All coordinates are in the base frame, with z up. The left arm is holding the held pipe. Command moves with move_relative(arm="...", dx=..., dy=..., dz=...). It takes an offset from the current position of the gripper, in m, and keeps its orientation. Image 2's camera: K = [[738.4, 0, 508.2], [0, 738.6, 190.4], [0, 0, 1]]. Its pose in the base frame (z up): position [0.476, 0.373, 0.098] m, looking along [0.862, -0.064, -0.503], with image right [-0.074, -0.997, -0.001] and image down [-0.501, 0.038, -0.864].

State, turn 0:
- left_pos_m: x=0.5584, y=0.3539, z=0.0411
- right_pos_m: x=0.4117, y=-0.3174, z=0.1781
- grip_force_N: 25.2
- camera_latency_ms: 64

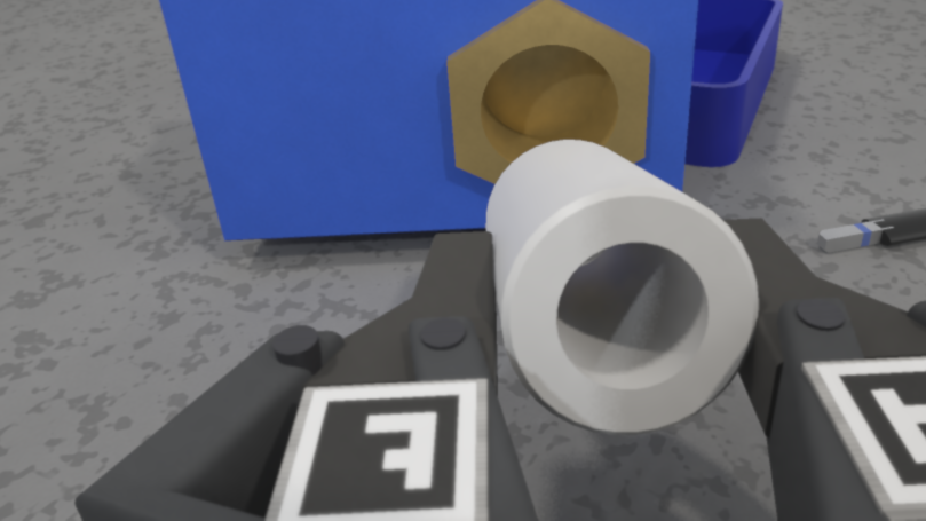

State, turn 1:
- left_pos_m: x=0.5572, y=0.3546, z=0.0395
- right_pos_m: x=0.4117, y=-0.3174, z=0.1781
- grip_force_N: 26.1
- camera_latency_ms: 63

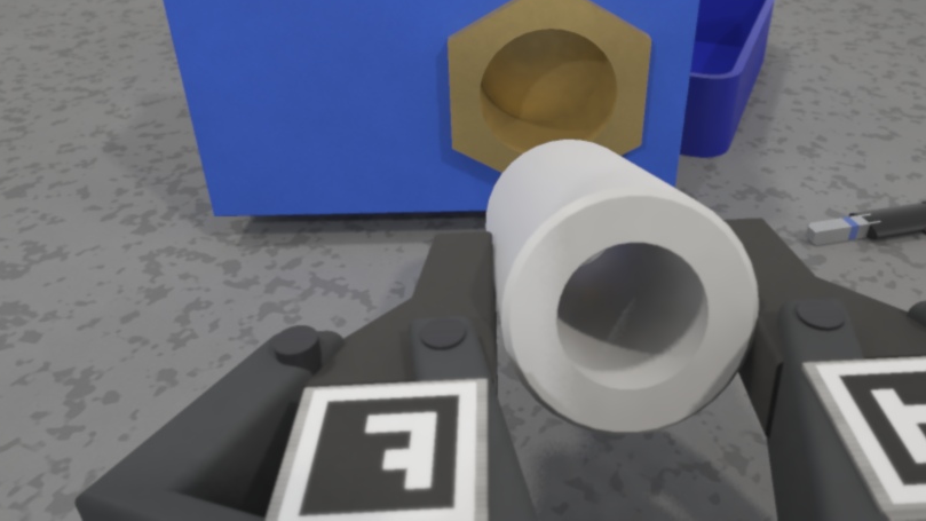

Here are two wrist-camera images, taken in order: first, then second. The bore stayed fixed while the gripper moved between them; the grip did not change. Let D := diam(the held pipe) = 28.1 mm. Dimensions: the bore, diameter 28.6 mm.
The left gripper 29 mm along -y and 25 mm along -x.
move_relative(arm="left", dx=-0.0250, dy=-0.0290, dz=0.0000)
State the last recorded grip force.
26.1 N
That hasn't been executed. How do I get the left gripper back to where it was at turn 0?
move_relative(arm="left", dx=0.0012, dy=-0.0007, dz=0.0016)
